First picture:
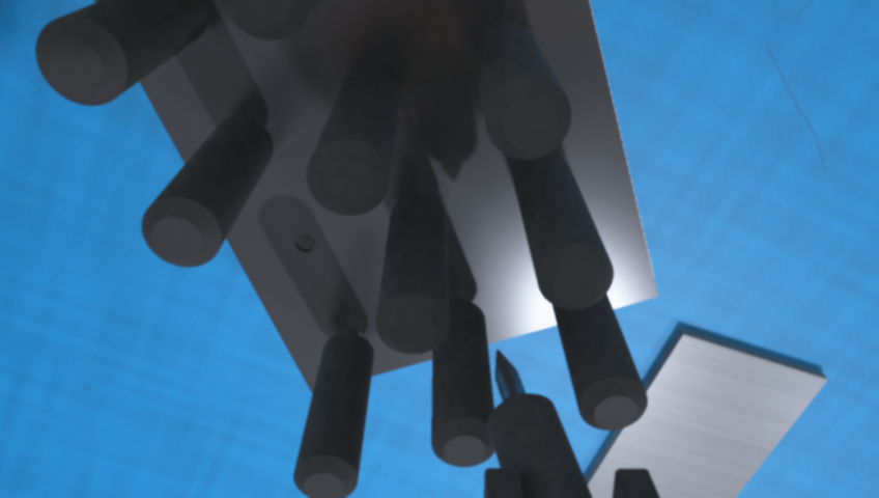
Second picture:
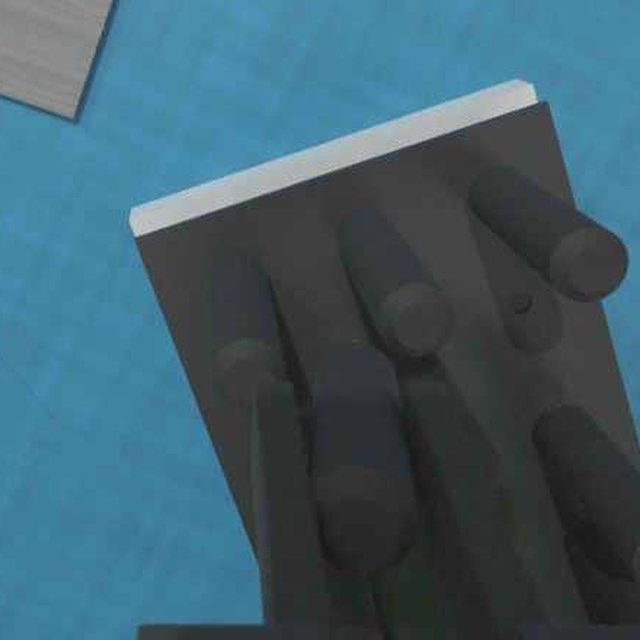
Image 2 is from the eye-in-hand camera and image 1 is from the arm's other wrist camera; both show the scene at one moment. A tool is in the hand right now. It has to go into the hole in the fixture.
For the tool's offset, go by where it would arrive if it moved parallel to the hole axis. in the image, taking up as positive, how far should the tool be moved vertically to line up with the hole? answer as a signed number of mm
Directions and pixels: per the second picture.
-6 mm
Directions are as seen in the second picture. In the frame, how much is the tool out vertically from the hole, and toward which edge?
6 mm, toward the top edge
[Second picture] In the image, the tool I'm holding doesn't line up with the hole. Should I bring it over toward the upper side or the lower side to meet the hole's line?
lower
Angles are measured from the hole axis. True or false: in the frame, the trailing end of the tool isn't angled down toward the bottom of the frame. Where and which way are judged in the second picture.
True
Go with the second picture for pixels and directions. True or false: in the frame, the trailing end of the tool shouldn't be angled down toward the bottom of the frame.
False
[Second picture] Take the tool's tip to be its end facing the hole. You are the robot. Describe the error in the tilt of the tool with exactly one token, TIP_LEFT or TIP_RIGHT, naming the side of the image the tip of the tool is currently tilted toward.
TIP_RIGHT
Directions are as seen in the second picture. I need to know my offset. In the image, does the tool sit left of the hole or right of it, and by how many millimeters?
Left of it, 37 mm
